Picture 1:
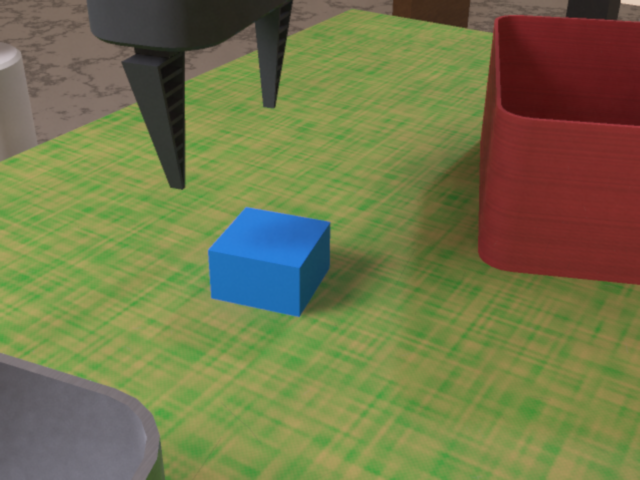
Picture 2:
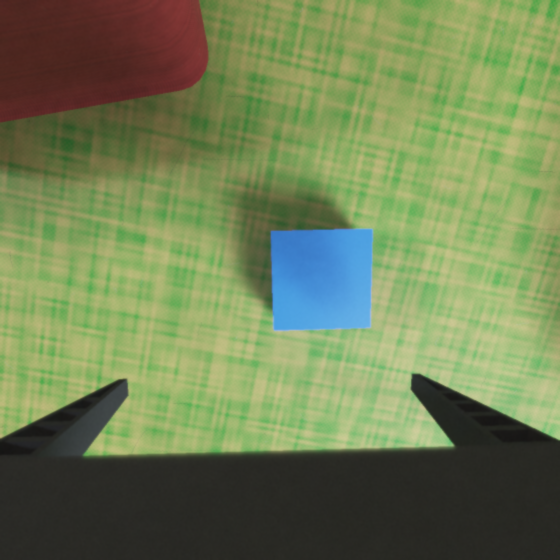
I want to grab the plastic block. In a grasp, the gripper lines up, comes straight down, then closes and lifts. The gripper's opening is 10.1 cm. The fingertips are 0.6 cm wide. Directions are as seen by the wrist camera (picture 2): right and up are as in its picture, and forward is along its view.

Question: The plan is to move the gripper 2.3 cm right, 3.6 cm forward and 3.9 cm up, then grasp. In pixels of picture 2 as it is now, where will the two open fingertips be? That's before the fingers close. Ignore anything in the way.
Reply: (214, 277) and (425, 275)

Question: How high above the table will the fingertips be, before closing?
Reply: 2.0 cm

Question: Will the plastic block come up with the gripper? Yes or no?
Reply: Yes
